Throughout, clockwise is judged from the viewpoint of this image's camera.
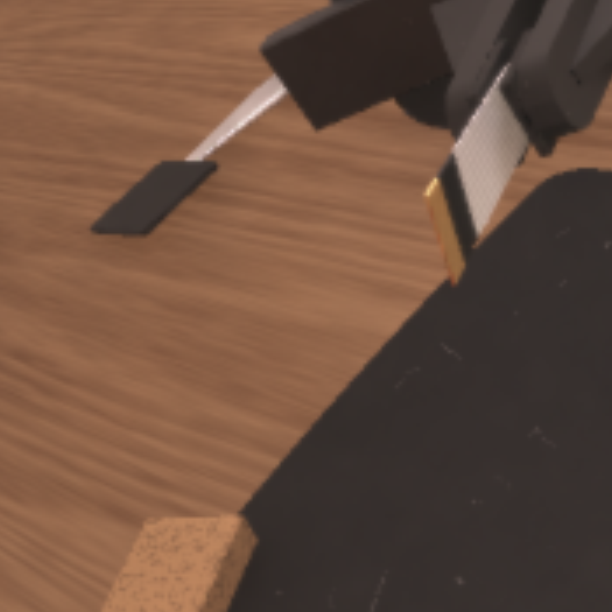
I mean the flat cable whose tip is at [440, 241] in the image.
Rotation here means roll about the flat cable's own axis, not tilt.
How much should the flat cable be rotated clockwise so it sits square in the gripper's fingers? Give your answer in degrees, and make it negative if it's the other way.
-15

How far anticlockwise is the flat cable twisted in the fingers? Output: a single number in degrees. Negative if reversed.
-15
